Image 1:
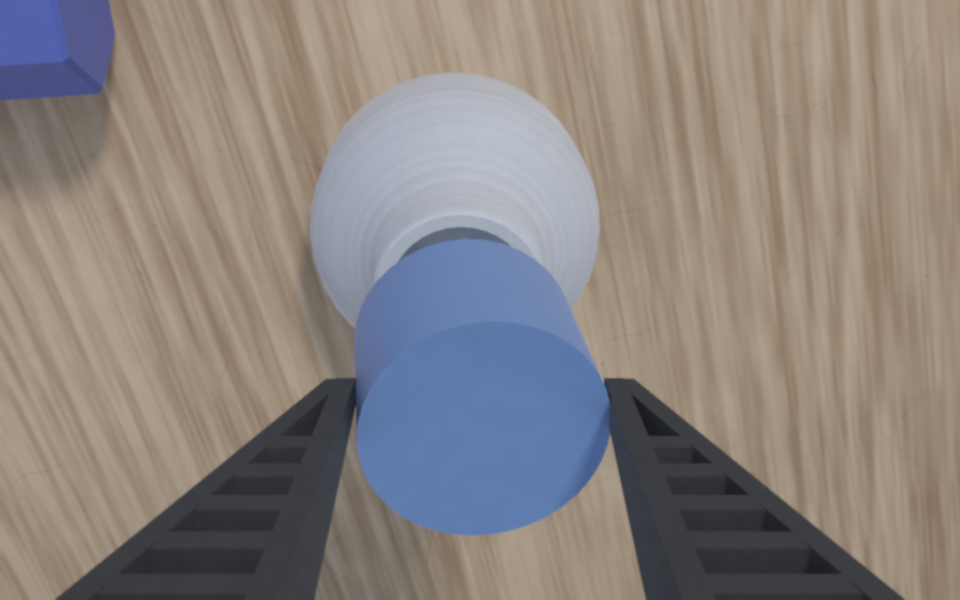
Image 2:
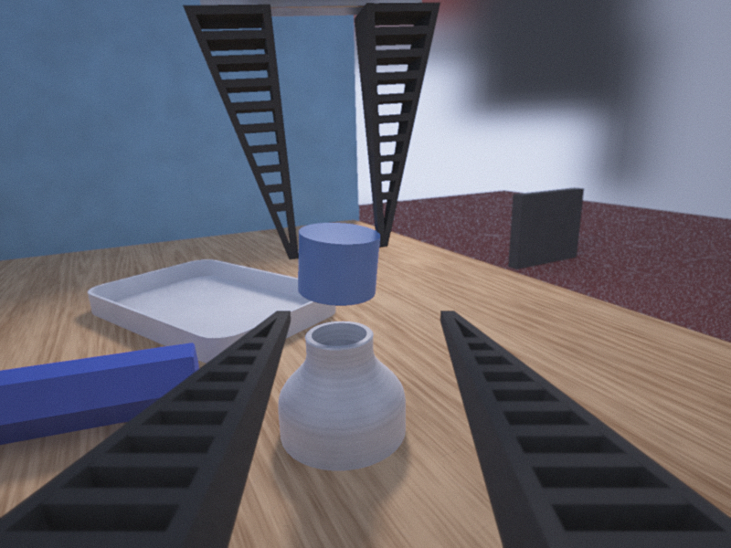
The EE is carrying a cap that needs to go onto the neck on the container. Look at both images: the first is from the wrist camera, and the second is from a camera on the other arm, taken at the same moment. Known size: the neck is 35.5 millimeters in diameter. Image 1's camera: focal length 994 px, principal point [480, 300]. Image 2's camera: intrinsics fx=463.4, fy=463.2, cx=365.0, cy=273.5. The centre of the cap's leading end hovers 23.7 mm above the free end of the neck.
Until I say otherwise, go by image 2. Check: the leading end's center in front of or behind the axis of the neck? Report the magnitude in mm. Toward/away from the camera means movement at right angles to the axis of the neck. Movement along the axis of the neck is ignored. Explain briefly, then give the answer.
Image 2: leading end at [336, 290], neck at [339, 333]
Image 1: leading end at [464, 338], neck at [460, 294]
Let g be the gap along the axis, d the offset away from image 2's camera, and s the offset to the right in image 2
s ≈ -0.3 mm
In image 2 it looks 22.1 mm out along the axis: 0.91 g + 0.41 d = 22.1
In image 1 it looks 8.0 mm out along the axis: 0.39 g - 0.89 d + 0.23 s = 8.0
Solving: g = 23.7 mm, d = 1.3 mm
So: Behind, 1.3 mm
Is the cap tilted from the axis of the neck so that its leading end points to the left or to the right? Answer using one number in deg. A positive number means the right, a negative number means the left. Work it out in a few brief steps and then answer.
Leading end at [336, 290]
30 mm back along its center line: [339, 233]
If it were straight, that would be at [334, 232]
The difference has a component of 5.4 px to the right
At about 2.04 px/mm, that's 5.4 / 2.04 = 2.6 mm
Its tail end leans asin(2.6 / 30) = 5° that way, so its leading end points to the left
So: -5
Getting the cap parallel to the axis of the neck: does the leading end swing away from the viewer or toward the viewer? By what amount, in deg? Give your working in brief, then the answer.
If it were straight, the cap would be seen about 71° from end-on
It's seen about 68° from end-on
Its tail end leans 71 - 68 = 3° toward the viewer, so its leading end points away from the viewer
So: Toward, 3 deg
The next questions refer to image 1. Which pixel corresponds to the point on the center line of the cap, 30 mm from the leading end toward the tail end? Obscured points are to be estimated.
[485, 433]
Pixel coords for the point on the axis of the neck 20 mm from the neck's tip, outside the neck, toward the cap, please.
[463, 336]
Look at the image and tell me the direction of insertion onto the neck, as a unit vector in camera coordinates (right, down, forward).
[-0.05, -0.39, 0.92]
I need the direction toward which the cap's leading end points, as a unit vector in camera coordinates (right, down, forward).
[-0.12, -0.45, 0.88]
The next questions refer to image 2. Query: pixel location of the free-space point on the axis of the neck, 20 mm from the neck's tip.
[337, 297]
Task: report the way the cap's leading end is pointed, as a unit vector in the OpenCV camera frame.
[-0.07, 0.94, 0.34]
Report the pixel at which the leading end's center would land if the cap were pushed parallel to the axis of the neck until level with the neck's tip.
[338, 332]
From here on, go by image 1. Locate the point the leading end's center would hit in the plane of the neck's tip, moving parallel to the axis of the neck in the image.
[460, 289]
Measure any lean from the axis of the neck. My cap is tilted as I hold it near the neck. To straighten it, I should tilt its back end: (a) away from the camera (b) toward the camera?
b
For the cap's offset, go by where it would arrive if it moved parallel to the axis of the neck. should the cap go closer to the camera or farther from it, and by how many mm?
farther from the camera, 1.2 mm
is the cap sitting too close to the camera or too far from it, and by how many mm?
too close to the camera, 1.2 mm
